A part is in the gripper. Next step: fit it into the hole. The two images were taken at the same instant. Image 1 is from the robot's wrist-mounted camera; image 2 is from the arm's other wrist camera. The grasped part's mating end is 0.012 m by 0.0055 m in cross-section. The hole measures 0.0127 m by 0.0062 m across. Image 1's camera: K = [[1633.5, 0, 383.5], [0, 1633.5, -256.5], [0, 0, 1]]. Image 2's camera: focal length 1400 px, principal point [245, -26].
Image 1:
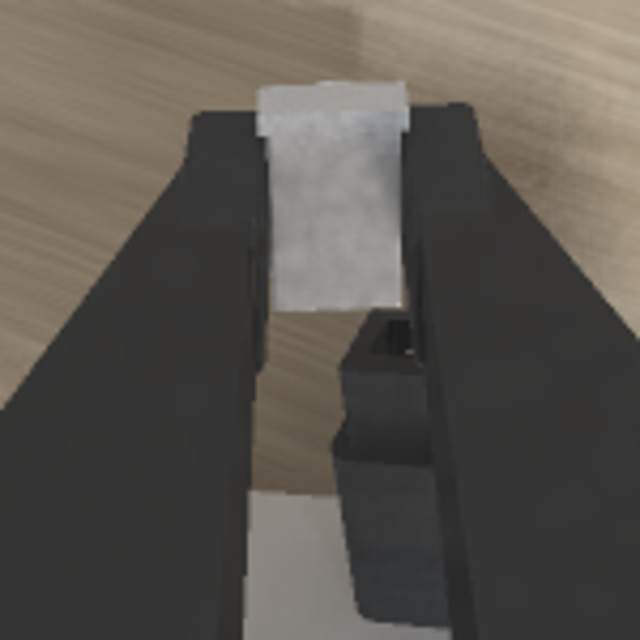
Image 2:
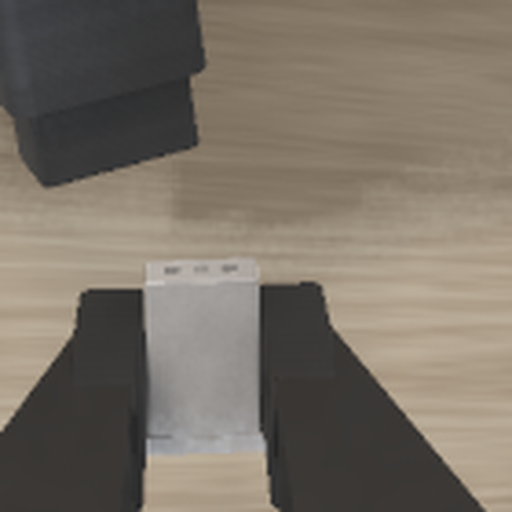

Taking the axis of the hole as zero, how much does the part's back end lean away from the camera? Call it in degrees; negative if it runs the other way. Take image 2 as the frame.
-1
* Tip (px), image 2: [200, 269]
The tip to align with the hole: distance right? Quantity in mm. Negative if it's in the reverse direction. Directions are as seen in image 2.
-8
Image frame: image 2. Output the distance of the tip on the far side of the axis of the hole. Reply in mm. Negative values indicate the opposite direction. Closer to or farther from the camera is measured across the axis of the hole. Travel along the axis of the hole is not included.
-9
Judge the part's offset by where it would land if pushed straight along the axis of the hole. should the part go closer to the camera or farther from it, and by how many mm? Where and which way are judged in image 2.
farther from the camera, 9 mm
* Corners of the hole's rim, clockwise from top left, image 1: [385, 319], [505, 324], [490, 360], [367, 354]
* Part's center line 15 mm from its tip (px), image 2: [204, 398]
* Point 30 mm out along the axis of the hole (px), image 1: [395, 58]
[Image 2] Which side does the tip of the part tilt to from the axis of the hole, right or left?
Right
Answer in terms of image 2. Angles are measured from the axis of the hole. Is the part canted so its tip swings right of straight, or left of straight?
Right
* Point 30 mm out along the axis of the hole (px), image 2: [150, 393]
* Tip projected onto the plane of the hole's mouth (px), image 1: [354, 401]
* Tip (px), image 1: [337, 295]
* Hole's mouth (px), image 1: [436, 339]
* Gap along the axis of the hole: 11 mm
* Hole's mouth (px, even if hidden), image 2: [109, 152]
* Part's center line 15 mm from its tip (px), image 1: [334, 147]
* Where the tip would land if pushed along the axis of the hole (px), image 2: [185, 172]
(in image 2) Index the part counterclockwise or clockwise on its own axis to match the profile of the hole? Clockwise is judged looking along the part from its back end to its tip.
Clockwise
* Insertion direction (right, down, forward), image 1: [0.14, 0.97, 0.18]
